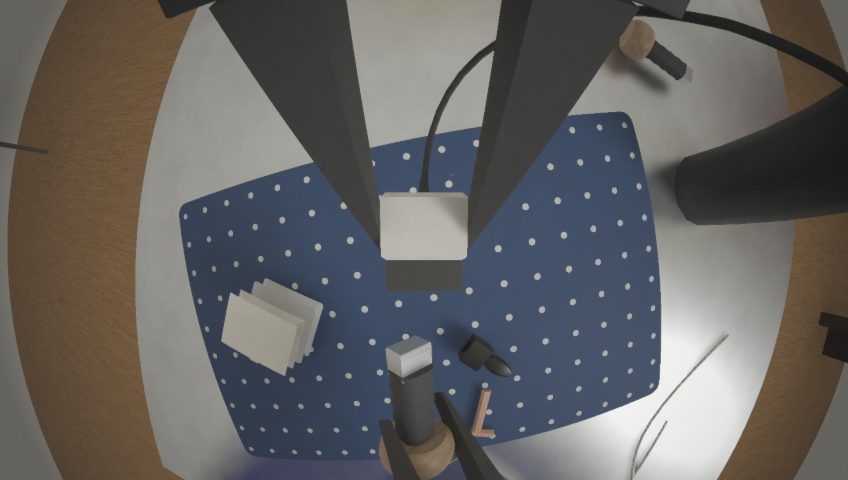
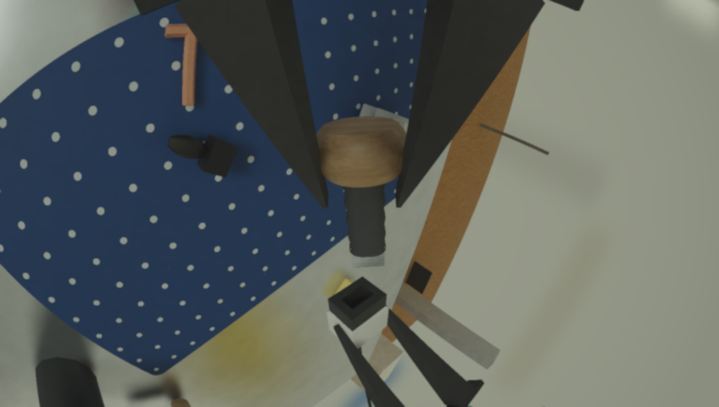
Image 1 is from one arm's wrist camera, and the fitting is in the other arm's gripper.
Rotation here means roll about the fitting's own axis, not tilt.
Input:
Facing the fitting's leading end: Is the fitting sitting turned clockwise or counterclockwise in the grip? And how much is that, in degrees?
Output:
0°
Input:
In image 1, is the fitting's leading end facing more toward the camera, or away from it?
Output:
Toward
